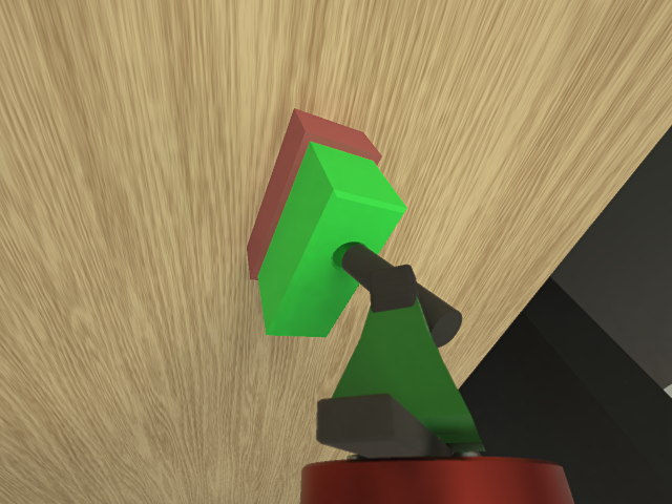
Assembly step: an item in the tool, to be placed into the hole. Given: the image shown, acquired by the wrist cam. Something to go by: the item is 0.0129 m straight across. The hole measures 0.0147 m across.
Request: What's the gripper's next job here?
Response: Swing the item's tail end 19° to the left and 7° further from the camera, pivoting on its tip. Move the item 2 mm to the left and 4 mm further from the camera. Then push it straight in.
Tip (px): (355, 258)
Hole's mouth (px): (349, 256)
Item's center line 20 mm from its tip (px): (386, 282)
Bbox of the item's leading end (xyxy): [341, 244, 368, 273]
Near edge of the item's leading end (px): (349, 247)
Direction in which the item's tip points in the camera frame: [-0.50, -0.40, 0.77]
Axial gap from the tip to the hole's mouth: 6 mm
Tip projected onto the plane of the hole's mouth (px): (350, 248)
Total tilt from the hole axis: 20°
